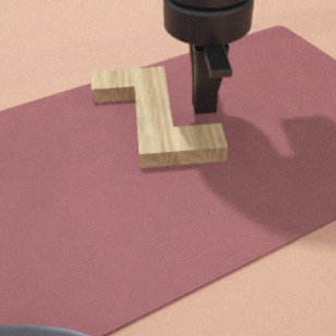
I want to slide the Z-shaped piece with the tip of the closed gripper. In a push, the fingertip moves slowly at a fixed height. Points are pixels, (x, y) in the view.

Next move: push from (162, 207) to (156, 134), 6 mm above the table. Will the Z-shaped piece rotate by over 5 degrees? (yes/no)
no
